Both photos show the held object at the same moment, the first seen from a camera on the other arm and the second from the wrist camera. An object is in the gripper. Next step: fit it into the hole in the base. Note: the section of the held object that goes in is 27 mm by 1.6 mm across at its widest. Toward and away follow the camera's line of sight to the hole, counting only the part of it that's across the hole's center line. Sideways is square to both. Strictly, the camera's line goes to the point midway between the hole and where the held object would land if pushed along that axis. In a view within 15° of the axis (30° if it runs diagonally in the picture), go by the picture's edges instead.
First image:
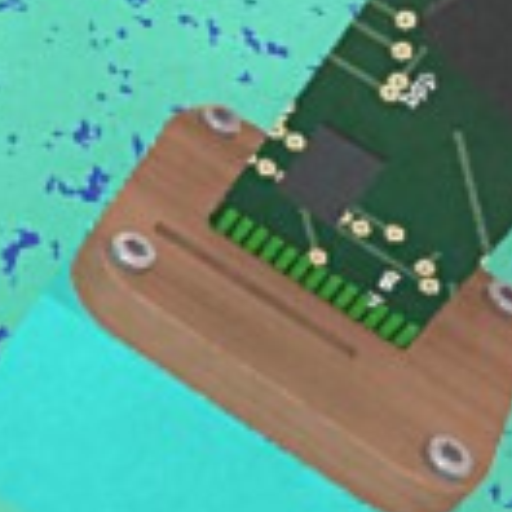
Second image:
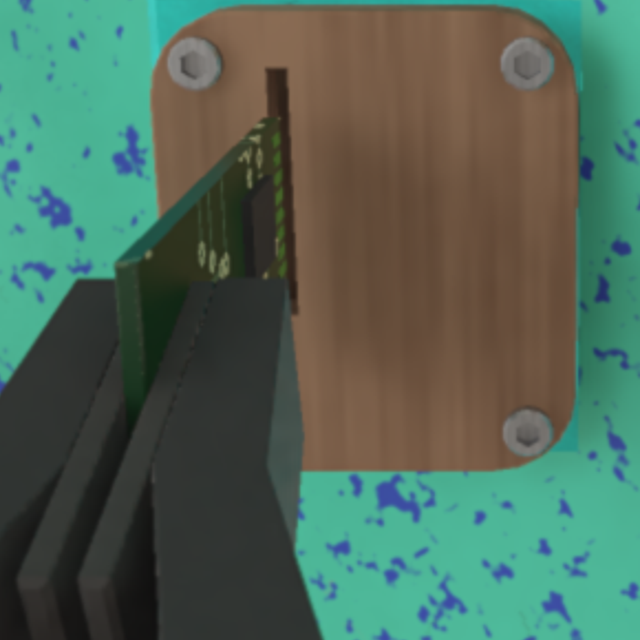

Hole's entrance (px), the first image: (254, 289)
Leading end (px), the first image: (303, 284)
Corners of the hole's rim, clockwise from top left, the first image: (158, 220), (358, 349), (353, 360), (152, 230)
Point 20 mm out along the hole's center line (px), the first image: (343, 175)
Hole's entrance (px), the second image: (282, 194)
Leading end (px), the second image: (277, 241)
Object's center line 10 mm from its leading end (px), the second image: (259, 268)
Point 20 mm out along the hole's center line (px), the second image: (245, 243)
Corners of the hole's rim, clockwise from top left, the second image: (265, 67), (287, 67), (298, 315), (277, 315)
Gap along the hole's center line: 4.5 mm
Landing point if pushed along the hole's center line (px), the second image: (284, 230)
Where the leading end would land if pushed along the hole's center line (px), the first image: (284, 308)
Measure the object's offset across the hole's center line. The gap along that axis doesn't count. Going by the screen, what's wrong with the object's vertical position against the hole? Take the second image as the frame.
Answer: It's low
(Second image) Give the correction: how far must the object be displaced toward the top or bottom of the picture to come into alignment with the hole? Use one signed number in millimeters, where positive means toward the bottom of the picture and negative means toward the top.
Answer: -4.1 mm
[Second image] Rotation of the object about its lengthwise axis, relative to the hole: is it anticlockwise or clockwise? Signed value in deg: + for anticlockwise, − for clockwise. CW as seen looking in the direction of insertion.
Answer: 0
